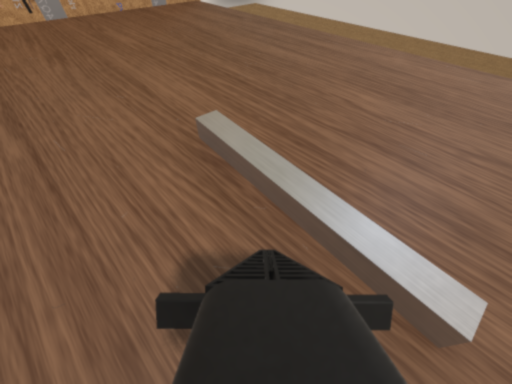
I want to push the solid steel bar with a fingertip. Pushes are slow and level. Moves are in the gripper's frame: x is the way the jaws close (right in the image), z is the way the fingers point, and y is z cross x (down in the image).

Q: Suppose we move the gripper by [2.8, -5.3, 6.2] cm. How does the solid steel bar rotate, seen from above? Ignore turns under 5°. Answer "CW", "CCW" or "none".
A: none

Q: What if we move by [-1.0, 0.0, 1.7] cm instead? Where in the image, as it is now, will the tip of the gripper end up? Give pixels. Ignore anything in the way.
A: [252, 249]
